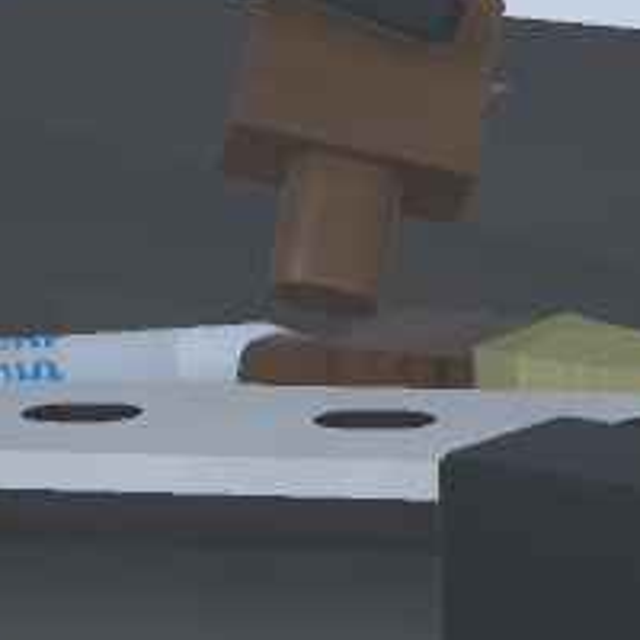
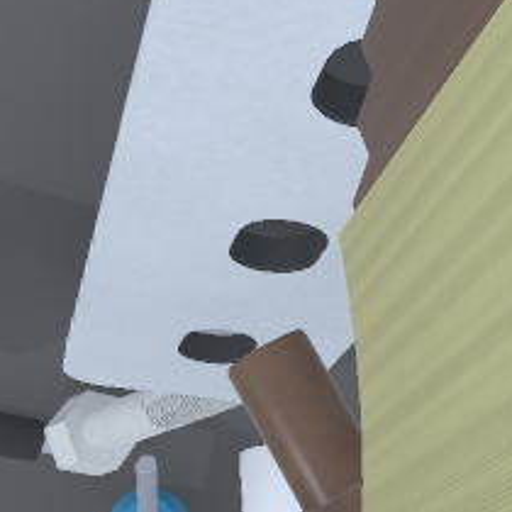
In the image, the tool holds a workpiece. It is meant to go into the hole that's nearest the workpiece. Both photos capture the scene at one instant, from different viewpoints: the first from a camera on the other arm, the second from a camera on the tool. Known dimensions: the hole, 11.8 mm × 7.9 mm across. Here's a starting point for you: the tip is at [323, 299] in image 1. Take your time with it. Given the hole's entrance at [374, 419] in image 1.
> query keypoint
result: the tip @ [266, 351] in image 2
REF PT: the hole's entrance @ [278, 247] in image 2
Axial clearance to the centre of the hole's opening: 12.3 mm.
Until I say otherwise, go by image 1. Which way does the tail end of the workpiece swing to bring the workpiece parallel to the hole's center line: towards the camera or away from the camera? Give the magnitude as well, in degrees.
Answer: 33° towards

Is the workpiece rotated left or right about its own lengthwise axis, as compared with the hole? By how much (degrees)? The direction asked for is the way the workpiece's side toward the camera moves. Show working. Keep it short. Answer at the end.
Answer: Across its tip, its midline runs from [269, 288] to [376, 311]
Matched to the hole, that would run from [270, 295] to [376, 303]
So it's rolled about 20° right
Answer: 20° right

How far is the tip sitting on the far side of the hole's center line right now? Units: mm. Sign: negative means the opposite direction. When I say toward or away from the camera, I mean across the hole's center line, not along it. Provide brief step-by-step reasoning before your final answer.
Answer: Image 1: tip at [323, 299], hole at [374, 419]
Image 2: tip at [266, 351], hole at [278, 247]
Let g be the gap along the axis, d the offset away from image 1's camera, and s the offset to the right in image 1
s ≈ -4.8 mm
In image 1 it looks 11.9 mm out along the axis: 0.97 g + 0.23 d = 11.9
In image 2 it looks -0.3 mm across the axis (right is positive): 1.0 d + 0.04 s = -0.3
Solving: g = 12.3 mm, d = -0.1 mm
Answer: -0.1

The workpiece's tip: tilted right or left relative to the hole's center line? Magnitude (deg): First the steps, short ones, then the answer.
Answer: Tip at [323, 299]
20 mm back along its center line: [356, 120]
If it were straight, that would be at [318, 98]
The difference has a component of 37.8 px right
At about 10.04 px/mm, that's 37.8 / 10.04 = 3.8 mm
Its tail end leans asin(3.8 / 20) = 11° that way, so its tip points left
Answer: 11° left

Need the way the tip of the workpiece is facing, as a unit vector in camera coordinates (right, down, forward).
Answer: [-0.12, 0.90, -0.42]

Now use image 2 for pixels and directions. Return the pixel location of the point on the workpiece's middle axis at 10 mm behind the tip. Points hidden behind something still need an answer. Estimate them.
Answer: [322, 451]

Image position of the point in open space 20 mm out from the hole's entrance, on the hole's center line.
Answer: [262, 451]

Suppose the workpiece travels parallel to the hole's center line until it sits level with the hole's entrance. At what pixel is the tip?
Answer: [276, 225]

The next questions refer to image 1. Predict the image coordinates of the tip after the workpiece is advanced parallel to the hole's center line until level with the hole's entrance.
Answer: [326, 421]
